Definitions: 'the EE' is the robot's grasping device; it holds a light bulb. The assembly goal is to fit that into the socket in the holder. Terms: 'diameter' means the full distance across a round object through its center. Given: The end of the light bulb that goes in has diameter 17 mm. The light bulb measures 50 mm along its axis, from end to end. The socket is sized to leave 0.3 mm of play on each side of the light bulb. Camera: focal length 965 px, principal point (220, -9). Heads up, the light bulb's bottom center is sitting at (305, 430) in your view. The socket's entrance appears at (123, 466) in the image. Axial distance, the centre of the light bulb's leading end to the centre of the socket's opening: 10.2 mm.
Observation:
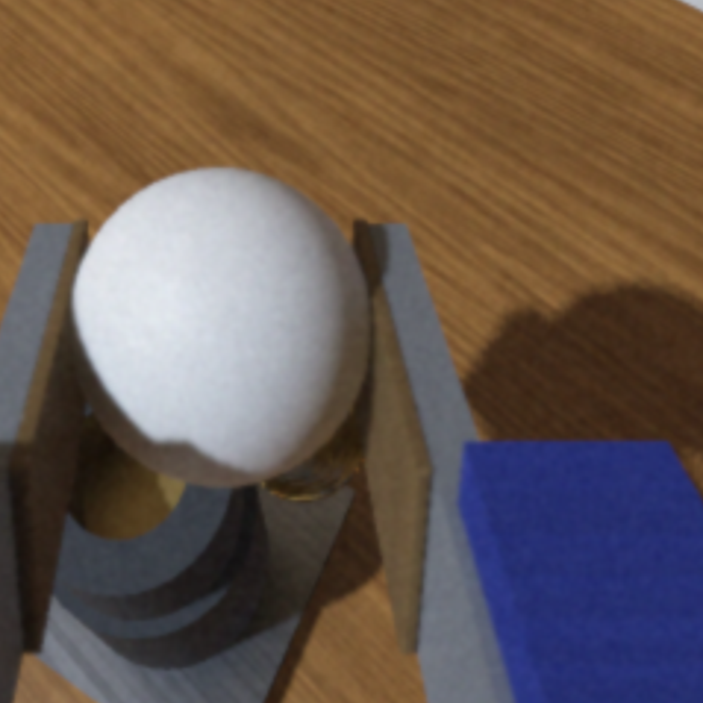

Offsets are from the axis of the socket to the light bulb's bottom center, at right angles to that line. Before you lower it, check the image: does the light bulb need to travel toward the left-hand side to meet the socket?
Yes

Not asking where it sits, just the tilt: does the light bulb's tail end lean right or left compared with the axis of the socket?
left

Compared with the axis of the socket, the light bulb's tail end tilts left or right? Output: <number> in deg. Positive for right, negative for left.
-11

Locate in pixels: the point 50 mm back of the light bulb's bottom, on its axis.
(171, 255)

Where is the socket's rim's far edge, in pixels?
(106, 403)

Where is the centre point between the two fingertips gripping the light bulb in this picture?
(220, 291)

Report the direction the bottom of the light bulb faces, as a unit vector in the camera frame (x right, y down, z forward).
[0.30, 0.63, 0.72]

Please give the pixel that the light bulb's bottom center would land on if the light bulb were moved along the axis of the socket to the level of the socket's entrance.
(307, 454)

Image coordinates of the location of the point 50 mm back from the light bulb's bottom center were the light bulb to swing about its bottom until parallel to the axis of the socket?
(290, 244)
